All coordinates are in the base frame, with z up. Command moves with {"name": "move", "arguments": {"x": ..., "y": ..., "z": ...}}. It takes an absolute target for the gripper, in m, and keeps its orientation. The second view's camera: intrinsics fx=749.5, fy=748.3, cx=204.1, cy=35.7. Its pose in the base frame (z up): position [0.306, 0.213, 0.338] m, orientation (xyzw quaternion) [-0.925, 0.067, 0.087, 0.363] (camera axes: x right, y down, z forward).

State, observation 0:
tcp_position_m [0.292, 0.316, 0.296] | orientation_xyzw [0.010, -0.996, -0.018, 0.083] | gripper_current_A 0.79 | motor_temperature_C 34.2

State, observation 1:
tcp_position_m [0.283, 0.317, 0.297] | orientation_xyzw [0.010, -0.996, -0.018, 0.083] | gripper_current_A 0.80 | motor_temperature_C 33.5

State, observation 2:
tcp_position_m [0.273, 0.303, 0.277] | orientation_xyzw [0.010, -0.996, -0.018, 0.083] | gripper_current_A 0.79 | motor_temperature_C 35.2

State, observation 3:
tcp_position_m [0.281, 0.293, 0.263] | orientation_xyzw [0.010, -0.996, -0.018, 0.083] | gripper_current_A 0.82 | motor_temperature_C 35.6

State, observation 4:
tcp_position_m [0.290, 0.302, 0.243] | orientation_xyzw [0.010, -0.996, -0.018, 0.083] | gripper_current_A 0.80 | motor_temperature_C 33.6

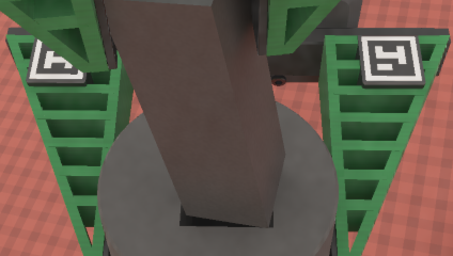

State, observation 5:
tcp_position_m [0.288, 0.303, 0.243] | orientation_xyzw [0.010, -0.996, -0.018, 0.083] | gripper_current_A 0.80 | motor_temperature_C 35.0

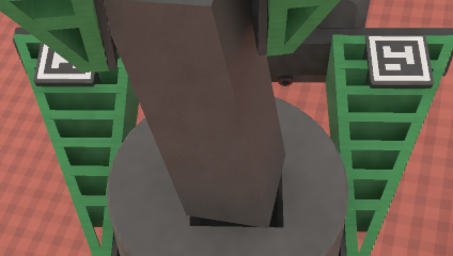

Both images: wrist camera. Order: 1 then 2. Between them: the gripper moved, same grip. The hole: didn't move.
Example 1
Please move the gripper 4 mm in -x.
{"name": "move", "arguments": {"x": 0.284, "y": 0.303, "z": 0.243}}
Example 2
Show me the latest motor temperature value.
35.0 C
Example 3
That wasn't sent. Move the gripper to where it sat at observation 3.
{"name": "move", "arguments": {"x": 0.281, "y": 0.293, "z": 0.263}}
